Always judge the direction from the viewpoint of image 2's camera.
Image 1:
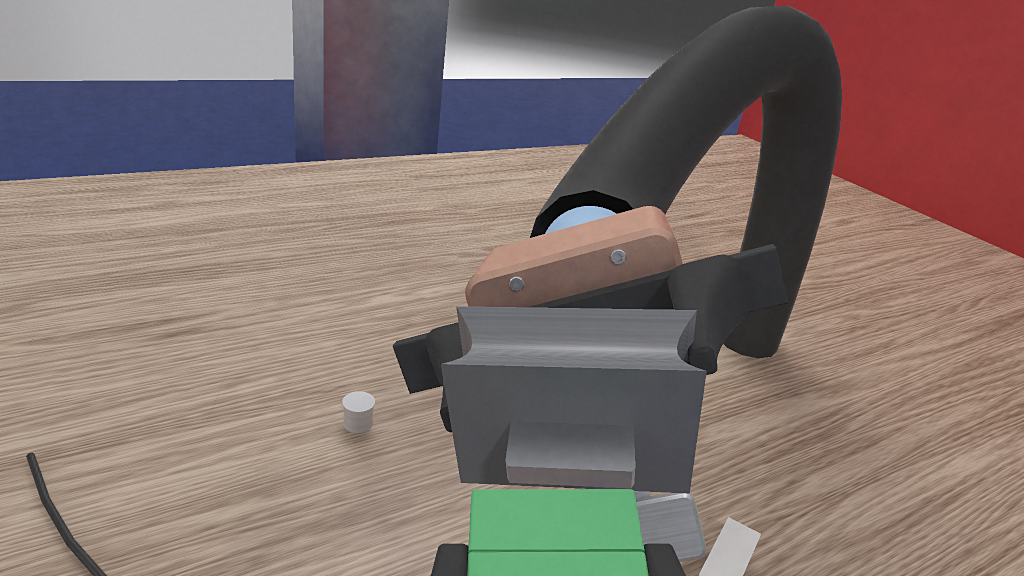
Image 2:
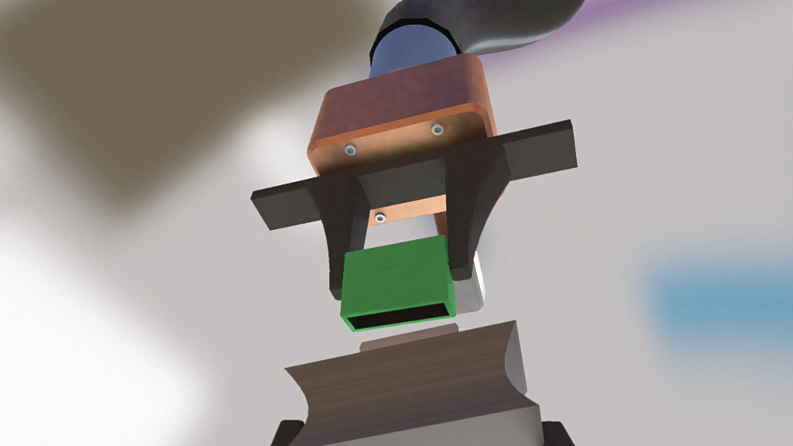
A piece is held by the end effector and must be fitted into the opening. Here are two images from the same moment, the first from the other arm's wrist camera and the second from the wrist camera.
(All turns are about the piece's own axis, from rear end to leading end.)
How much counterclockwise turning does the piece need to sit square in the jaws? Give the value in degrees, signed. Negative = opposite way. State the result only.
-15
